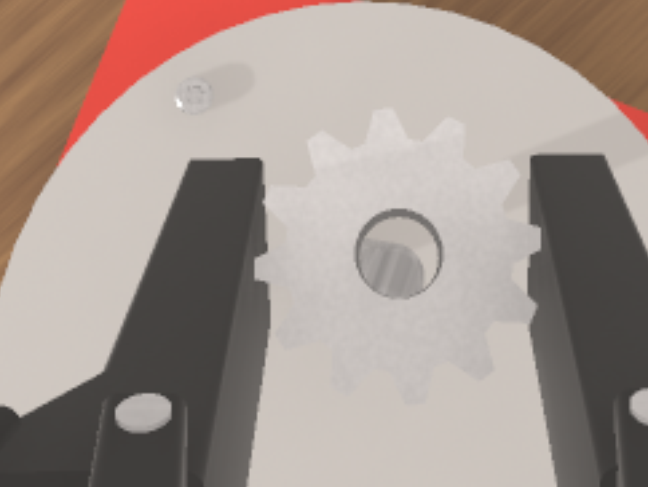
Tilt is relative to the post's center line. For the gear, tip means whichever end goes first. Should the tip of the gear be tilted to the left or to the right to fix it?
The tip should be tilted to the left.
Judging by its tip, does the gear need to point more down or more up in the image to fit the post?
up
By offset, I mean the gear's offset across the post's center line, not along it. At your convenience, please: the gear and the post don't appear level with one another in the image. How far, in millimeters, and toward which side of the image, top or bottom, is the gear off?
Toward the top, 3 mm
